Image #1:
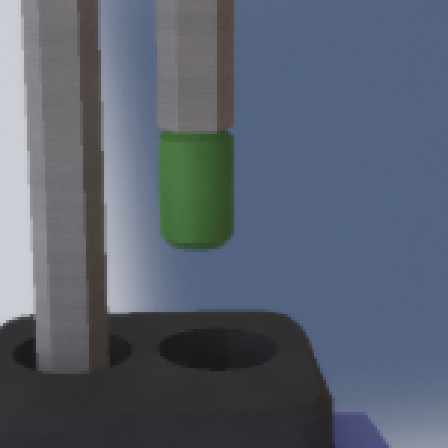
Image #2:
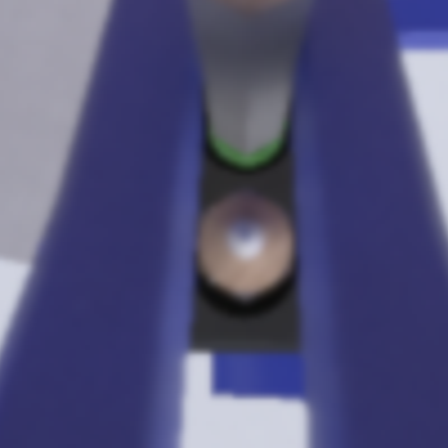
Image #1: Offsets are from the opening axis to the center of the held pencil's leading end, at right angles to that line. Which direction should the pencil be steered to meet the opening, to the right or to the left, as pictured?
It should be steered to the right.

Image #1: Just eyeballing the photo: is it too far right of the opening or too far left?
It's too far left.

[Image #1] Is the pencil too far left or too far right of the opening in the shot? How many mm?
Left, 2.1 mm
